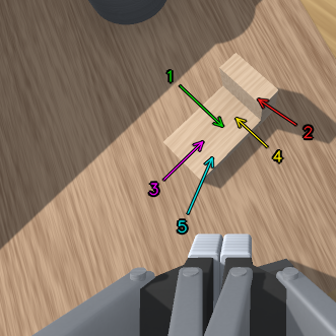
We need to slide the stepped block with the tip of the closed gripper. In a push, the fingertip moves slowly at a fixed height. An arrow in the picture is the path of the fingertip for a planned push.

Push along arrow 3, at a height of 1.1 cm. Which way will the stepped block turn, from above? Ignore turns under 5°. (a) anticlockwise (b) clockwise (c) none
c
